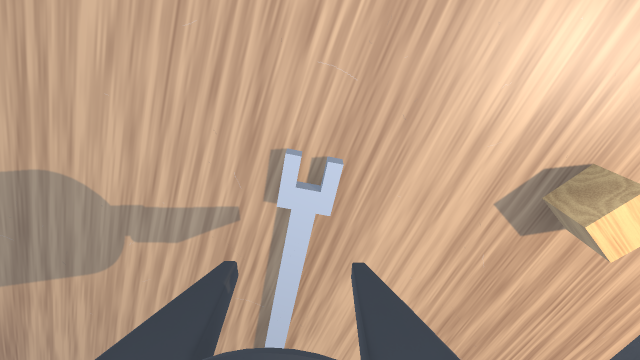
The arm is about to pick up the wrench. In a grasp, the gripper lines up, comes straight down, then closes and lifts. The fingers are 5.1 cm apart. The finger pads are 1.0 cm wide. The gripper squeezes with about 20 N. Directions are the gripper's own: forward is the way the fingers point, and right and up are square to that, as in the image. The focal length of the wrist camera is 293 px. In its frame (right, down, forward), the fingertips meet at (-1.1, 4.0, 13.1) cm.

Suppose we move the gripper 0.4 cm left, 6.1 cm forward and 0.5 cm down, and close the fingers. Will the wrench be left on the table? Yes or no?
No

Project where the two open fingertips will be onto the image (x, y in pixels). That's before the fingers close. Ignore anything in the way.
(257, 209) and (336, 210)

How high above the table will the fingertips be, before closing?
0.4 cm
